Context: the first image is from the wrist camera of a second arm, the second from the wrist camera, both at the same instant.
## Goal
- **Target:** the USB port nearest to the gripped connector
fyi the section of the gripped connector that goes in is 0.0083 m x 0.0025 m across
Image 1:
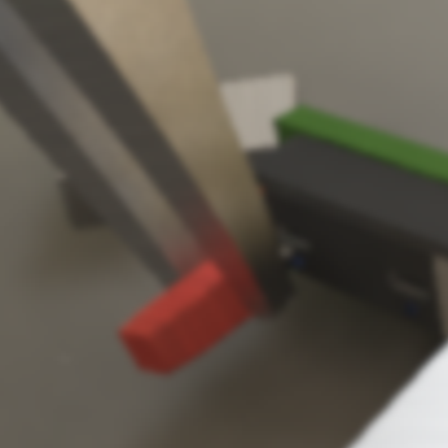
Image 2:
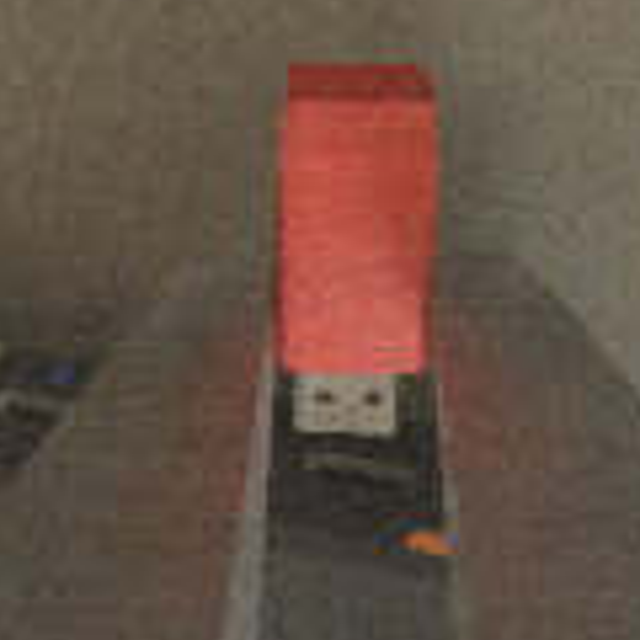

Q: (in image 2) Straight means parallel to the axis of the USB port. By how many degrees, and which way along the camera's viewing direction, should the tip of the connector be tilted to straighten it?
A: 7° away from the camera
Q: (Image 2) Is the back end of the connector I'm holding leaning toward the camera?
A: No.
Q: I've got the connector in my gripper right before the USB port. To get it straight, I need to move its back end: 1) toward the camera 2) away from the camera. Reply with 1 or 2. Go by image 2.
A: 1
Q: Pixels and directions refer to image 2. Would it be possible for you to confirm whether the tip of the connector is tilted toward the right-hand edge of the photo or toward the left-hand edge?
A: It is tilted toward the left-hand edge.
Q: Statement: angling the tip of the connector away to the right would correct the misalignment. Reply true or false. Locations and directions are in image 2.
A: true
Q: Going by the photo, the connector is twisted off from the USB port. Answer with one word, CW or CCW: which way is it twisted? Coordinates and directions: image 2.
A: CCW
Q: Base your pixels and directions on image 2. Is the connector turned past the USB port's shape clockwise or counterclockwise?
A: counterclockwise
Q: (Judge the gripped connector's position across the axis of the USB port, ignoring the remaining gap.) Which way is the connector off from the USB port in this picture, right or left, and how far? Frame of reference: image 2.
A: Left, 0.8 mm
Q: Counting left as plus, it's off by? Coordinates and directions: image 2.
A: 0.8 mm
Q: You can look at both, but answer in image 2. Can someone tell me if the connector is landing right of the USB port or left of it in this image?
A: It's landing left of it.
